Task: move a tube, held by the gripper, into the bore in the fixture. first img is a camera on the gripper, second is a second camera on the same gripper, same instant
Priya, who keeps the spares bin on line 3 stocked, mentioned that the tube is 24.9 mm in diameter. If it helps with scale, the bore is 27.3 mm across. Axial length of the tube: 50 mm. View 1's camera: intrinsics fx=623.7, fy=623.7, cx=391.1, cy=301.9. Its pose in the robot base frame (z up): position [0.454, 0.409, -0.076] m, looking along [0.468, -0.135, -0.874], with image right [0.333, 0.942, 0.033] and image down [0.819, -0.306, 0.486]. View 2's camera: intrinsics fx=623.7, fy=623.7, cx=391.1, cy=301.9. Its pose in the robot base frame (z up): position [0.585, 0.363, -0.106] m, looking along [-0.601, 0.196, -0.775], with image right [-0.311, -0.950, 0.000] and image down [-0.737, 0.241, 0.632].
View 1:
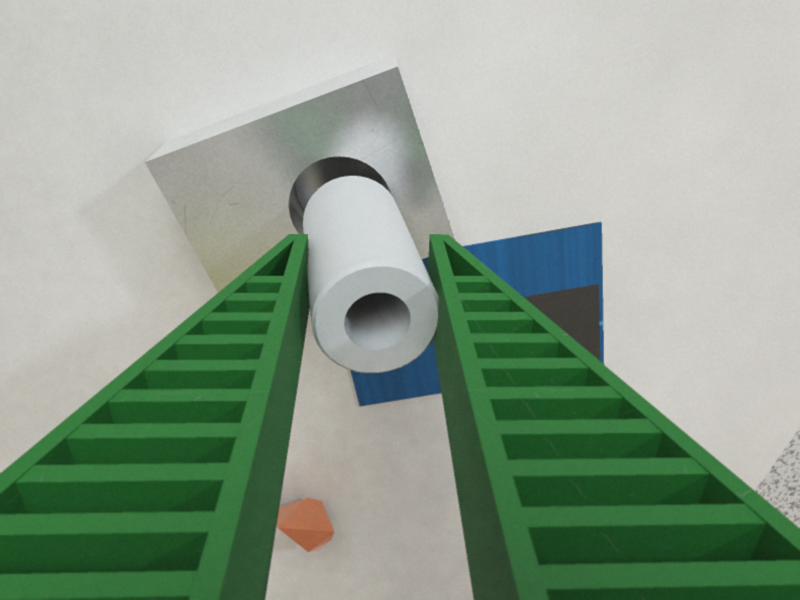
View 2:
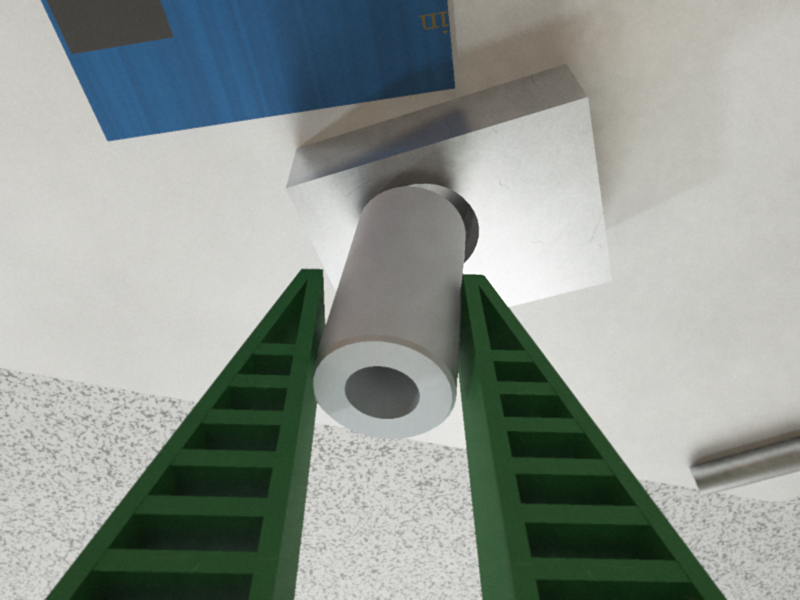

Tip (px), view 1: (351, 222)
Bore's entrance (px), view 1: (340, 207)
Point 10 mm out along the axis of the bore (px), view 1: (339, 221)
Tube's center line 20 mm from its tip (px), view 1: (360, 255)
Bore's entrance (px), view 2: (421, 235)
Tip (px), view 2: (410, 235)
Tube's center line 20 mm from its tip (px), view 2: (401, 287)
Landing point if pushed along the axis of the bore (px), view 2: (410, 225)
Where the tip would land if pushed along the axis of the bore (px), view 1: (352, 216)
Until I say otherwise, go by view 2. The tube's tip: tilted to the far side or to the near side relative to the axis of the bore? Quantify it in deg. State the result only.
1° to the far side
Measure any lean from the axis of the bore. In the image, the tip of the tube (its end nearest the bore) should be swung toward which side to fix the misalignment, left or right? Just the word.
left
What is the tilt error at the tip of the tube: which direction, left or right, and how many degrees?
Right, 7°
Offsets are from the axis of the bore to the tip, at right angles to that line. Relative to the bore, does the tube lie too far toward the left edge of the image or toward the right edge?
It lies too far toward the left edge.
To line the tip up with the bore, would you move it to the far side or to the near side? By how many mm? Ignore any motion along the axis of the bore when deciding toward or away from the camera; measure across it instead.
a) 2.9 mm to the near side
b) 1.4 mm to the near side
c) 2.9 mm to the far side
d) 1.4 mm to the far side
c
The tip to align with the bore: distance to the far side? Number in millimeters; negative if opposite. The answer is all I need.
2.9
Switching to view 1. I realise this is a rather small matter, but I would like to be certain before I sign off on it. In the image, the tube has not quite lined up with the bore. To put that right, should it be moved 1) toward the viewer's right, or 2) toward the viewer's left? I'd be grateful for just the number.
2
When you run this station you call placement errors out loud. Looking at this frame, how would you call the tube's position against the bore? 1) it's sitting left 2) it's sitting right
2
